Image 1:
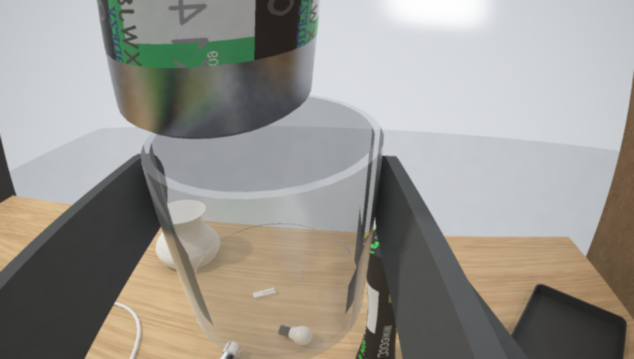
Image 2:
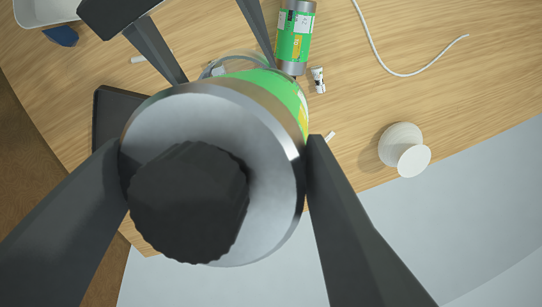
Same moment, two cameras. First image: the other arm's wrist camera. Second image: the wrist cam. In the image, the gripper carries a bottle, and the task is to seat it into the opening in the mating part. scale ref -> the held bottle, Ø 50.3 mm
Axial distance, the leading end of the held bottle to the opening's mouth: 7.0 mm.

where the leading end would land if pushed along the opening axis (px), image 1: (216, 112)
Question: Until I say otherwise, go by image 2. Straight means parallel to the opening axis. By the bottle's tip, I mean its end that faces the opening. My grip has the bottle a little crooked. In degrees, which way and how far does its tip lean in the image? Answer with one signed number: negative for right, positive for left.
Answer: -10°
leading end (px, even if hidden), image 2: (266, 109)
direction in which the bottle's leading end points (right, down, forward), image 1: [-0.10, 0.74, 0.67]
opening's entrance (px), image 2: (237, 99)
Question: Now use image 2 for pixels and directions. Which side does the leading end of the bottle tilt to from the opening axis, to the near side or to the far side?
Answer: far side
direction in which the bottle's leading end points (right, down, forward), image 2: [0.13, -0.32, 0.94]
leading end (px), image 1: (214, 87)
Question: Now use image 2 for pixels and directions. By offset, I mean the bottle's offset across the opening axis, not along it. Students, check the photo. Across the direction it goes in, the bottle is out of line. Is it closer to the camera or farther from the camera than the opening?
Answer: Farther
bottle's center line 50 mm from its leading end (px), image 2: (249, 129)
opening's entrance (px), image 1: (260, 128)
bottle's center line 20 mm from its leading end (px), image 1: (210, 11)
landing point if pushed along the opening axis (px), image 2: (265, 106)
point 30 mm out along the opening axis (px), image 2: (232, 114)
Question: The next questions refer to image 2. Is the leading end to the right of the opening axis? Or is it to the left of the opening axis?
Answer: right
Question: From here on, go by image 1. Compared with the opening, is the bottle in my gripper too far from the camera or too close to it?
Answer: It's too far from the camera.
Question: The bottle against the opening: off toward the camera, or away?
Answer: away
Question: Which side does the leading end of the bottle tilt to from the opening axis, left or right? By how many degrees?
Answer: left, 3 degrees
